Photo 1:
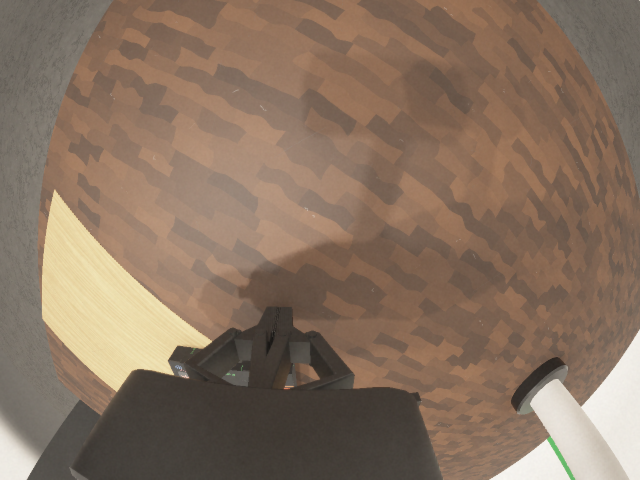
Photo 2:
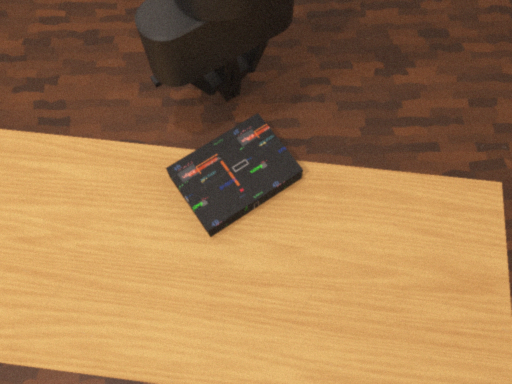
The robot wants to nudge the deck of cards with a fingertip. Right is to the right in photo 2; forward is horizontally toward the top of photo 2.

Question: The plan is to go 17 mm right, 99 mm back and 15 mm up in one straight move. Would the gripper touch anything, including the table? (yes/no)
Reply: yes
